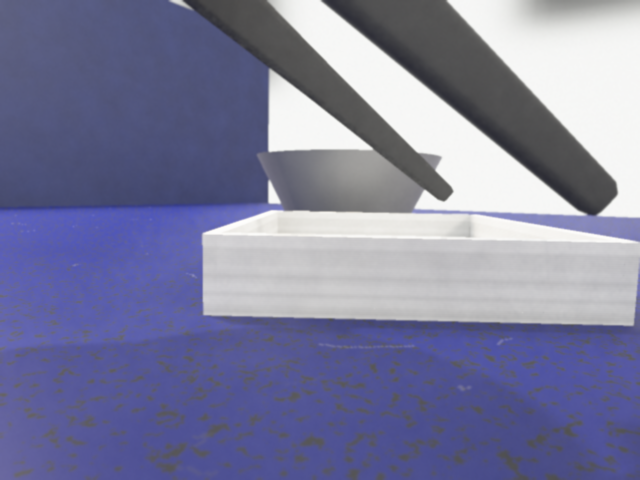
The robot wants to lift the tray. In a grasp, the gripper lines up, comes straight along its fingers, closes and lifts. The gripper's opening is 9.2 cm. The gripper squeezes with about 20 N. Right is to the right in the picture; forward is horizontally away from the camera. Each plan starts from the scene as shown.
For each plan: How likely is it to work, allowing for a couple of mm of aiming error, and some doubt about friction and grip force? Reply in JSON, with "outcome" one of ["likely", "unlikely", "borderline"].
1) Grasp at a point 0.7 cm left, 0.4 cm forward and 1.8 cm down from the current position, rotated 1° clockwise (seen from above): {"outcome": "likely"}
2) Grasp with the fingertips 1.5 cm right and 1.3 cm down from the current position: {"outcome": "borderline"}
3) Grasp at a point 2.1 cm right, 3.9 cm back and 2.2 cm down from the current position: {"outcome": "likely"}
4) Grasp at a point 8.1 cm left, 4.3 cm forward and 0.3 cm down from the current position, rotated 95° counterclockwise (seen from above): {"outcome": "unlikely"}
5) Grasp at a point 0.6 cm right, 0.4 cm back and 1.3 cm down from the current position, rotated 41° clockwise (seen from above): {"outcome": "unlikely"}
